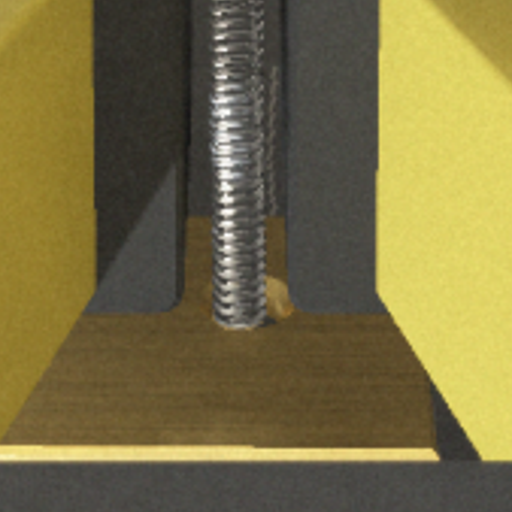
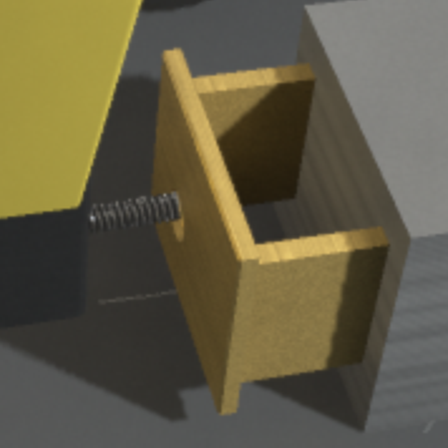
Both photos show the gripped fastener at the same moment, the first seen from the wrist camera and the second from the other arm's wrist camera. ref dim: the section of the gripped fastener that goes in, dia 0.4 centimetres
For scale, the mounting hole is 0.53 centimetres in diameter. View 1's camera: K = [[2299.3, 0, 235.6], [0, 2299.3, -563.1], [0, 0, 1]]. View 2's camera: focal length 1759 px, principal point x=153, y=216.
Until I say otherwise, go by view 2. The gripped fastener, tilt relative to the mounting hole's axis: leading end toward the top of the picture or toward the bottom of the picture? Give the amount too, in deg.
1 degree up

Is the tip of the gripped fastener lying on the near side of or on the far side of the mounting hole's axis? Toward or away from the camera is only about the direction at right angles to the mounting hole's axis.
near side
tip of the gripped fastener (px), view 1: x=239, y=317
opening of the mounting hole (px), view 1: x=247, y=300
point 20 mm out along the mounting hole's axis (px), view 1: x=247, y=44
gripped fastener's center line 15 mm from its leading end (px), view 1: x=237, y=121
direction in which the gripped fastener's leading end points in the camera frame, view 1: [0.01, 0.99, 0.16]
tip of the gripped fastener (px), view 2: x=177, y=205
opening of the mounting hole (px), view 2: x=177, y=215
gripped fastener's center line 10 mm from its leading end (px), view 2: x=103, y=217
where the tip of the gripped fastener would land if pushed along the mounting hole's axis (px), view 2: x=179, y=205
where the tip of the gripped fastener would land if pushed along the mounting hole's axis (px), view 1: x=239, y=319
